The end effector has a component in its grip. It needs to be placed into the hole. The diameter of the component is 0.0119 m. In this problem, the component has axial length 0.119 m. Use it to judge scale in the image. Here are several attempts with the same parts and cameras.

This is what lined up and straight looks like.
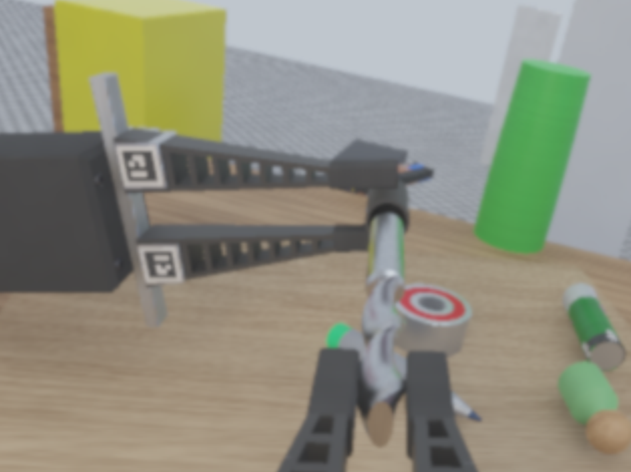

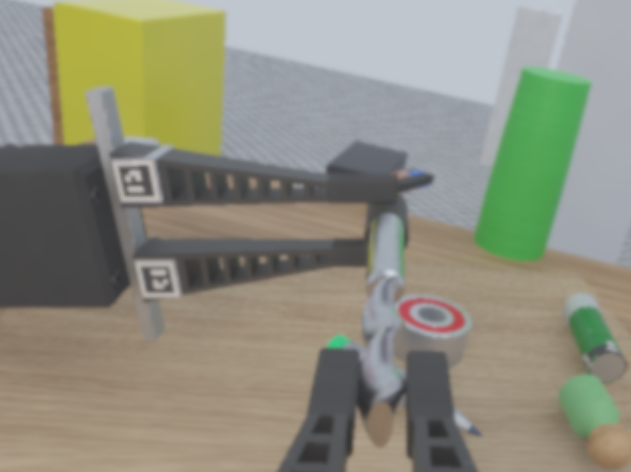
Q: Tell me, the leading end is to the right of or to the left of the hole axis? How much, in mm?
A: 0 mm
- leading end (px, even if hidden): (387, 227)
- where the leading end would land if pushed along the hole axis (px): (387, 226)
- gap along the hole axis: 2 mm

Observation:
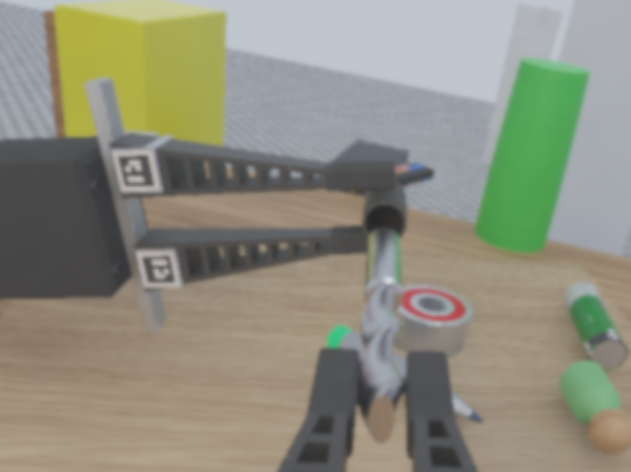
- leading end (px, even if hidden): (384, 242)
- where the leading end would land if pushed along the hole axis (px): (384, 236)
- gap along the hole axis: 6 mm

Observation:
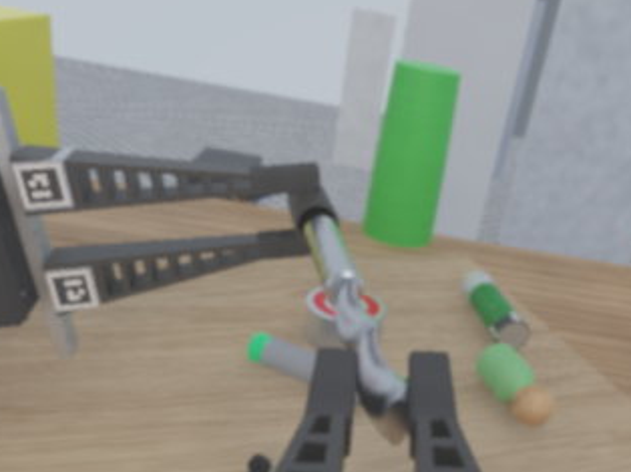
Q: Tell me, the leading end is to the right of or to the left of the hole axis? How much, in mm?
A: 0 mm
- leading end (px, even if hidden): (320, 230)
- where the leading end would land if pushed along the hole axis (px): (317, 222)
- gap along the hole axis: 9 mm

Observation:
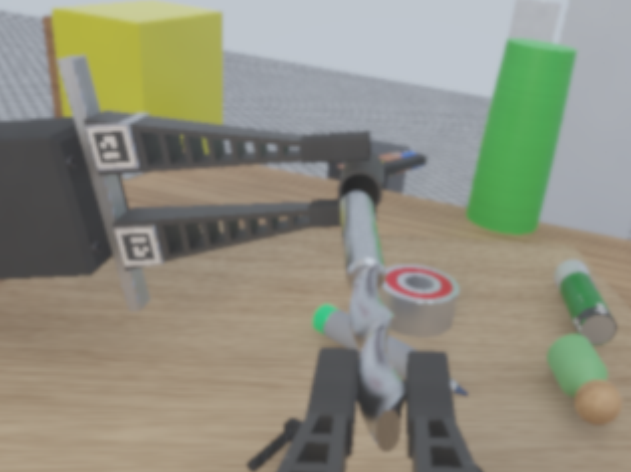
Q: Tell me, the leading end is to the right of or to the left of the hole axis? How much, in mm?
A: 1 mm left
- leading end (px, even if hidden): (356, 206)
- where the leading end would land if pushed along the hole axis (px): (357, 196)
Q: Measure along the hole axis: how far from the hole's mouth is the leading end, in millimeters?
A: Can't tell exactly at this size: about 0 to 23 mm. A closer look would settle it.

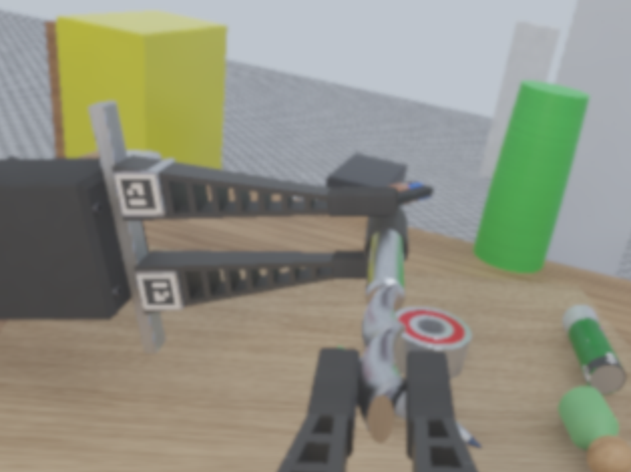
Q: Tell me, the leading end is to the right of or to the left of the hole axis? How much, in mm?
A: 0 mm
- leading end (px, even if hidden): (386, 243)
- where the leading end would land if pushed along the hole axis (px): (386, 242)
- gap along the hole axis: 2 mm

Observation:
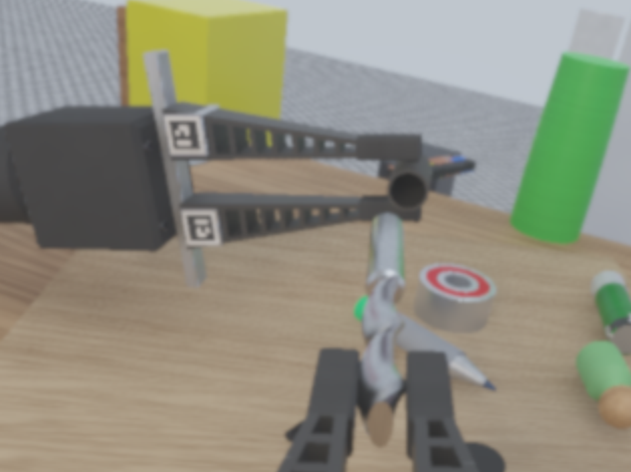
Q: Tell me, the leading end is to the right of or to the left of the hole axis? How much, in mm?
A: 4 mm left
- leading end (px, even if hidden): (387, 227)
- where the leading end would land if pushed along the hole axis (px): (394, 203)
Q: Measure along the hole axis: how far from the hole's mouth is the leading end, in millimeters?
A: Can't tell exactly at this size: about 14 to 42 mm. A closer look would settle it.

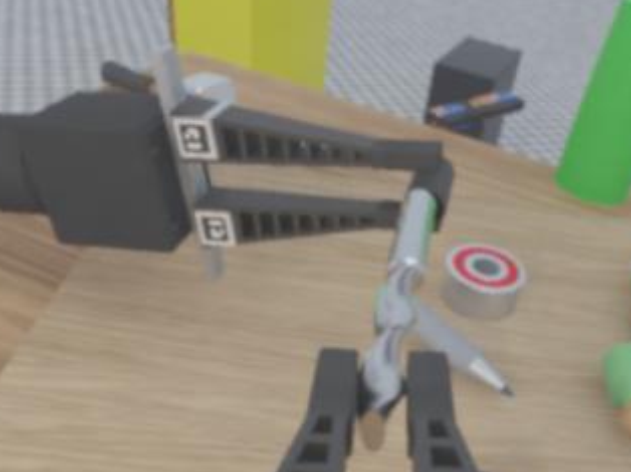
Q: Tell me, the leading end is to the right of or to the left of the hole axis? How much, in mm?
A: 2 mm left
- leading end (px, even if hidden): (419, 204)
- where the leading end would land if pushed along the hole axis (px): (423, 190)
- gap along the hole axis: 12 mm
